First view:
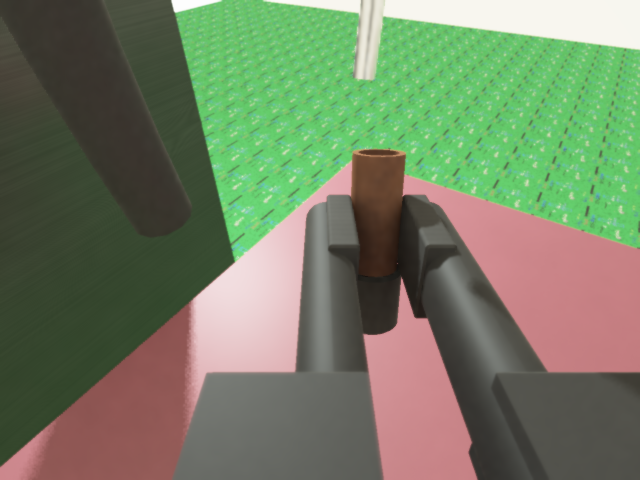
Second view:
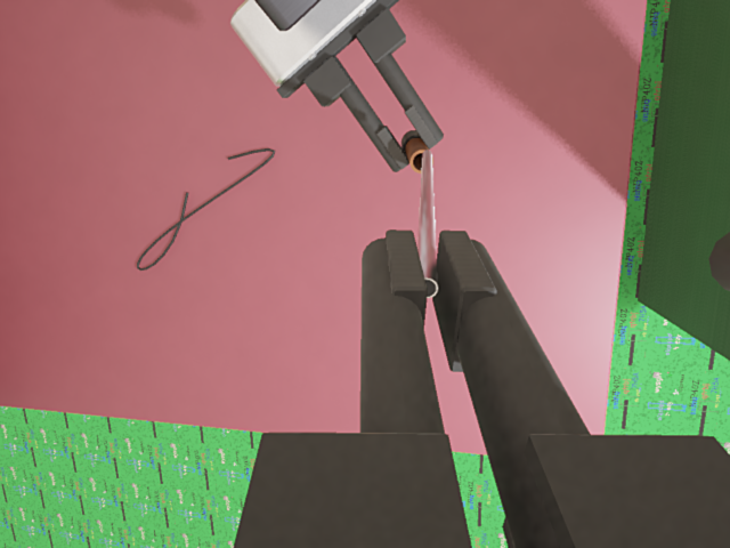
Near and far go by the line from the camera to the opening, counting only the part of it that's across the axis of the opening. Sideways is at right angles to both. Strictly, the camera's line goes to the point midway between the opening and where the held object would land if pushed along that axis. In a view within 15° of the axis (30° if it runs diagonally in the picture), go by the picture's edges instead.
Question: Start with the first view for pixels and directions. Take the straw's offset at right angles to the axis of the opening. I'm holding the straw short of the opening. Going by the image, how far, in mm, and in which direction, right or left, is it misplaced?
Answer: 4.3 mm, left
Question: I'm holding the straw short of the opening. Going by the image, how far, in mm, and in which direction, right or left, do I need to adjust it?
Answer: 4.3 mm, right
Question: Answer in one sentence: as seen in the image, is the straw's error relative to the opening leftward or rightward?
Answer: Its error is leftward.
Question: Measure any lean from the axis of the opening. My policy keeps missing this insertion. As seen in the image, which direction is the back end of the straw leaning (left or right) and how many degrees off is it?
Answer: Right, 5.1 degrees
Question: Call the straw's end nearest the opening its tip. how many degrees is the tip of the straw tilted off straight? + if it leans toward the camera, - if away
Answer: -6.5°
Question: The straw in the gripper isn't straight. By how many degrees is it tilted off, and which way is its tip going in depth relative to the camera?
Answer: 6.5°, tip away from the camera
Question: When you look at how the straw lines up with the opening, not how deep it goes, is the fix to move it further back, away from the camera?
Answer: Yes
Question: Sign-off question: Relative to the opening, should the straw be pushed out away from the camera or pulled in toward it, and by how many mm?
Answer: Out away from the camera, 6.9 mm
